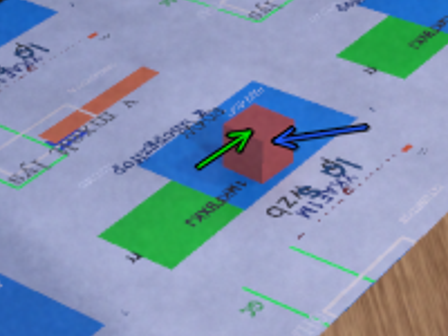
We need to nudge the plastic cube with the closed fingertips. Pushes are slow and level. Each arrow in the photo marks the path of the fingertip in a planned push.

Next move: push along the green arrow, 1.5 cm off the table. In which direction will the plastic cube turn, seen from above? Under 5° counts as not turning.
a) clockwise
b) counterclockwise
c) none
a
